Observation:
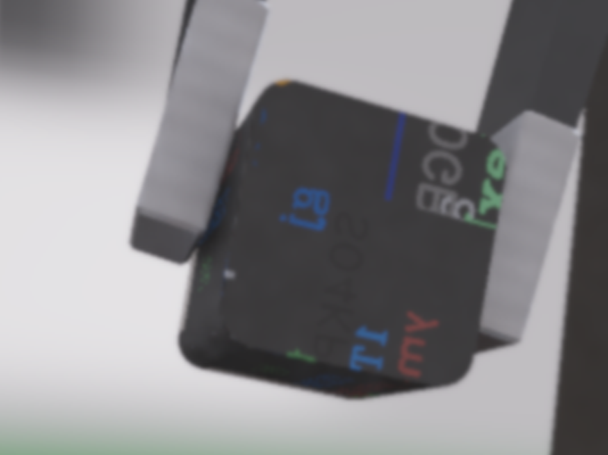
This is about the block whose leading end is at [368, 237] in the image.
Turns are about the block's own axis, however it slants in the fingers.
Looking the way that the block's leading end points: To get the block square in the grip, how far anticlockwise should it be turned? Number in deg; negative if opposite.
+6.4
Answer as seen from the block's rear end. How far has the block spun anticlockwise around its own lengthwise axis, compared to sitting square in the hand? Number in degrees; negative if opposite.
-6.4
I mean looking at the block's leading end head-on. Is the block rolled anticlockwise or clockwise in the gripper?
Anticlockwise
